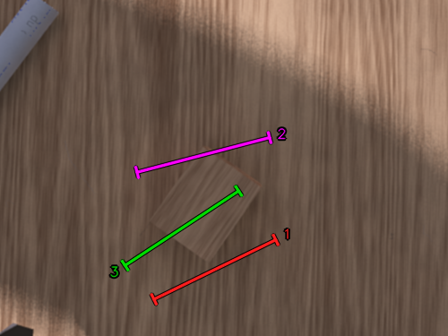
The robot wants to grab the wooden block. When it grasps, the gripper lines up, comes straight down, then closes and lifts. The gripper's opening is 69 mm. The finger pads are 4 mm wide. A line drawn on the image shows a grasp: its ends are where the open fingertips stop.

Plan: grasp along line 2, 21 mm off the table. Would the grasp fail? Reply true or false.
true
